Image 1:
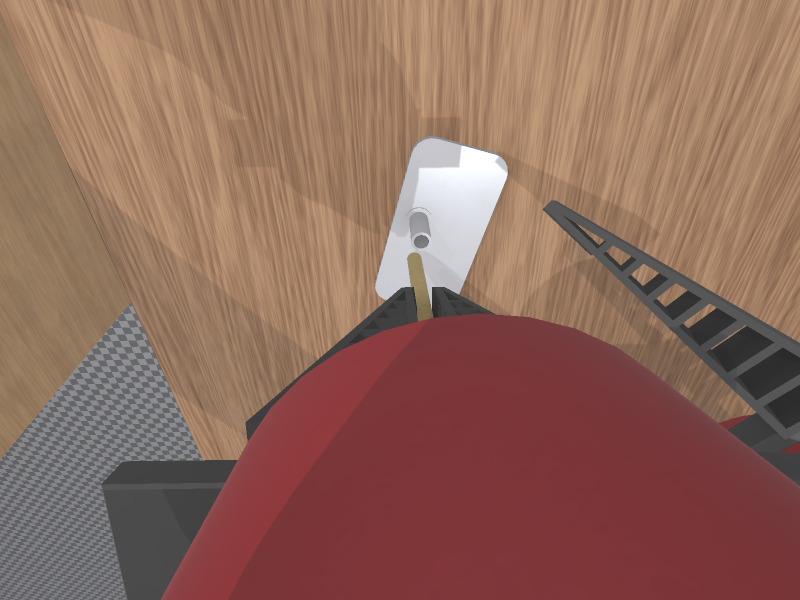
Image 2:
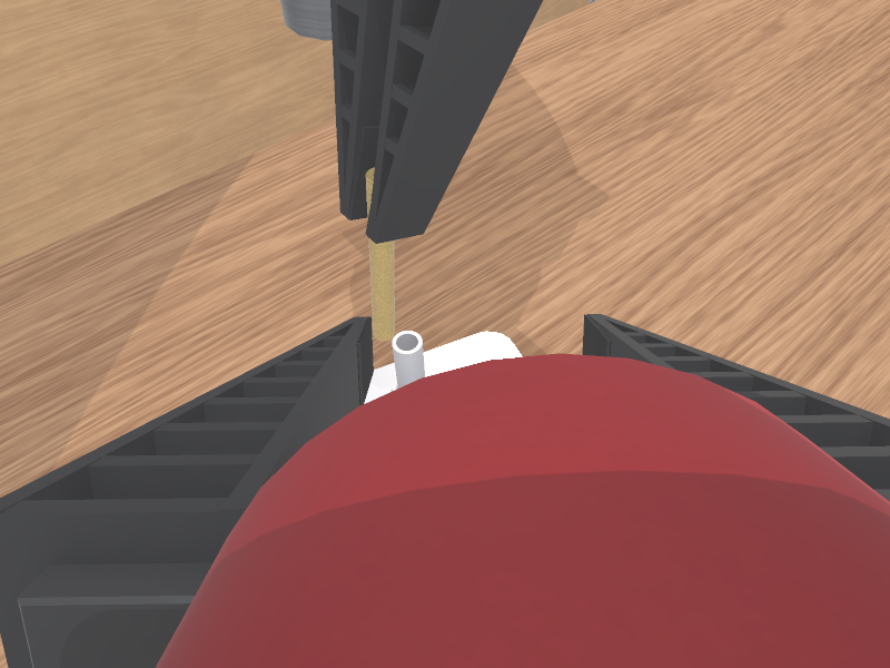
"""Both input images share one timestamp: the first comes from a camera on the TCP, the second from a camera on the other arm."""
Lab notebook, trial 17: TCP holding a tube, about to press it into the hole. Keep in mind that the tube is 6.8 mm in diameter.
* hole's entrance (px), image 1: (421, 241)
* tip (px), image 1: (414, 258)
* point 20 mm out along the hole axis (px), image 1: (424, 262)
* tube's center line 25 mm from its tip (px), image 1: (418, 284)
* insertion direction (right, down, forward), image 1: [-0.02, -0.57, 0.82]
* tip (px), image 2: (384, 333)
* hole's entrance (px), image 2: (407, 342)
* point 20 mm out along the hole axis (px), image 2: (402, 299)
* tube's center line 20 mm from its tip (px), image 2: (382, 287)
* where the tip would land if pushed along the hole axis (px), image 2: (385, 344)
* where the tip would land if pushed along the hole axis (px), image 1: (413, 253)
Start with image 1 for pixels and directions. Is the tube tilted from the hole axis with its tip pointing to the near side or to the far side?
far side
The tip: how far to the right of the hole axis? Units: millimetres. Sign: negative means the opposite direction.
-4.2
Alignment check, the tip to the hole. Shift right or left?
right
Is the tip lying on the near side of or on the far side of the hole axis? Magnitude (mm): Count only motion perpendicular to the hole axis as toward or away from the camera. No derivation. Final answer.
5.5 mm to the far side
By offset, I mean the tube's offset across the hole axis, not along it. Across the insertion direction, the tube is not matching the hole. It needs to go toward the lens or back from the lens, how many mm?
Toward the lens, 5.5 mm.
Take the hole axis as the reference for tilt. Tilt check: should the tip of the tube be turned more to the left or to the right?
right
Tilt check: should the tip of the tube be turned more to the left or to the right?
right
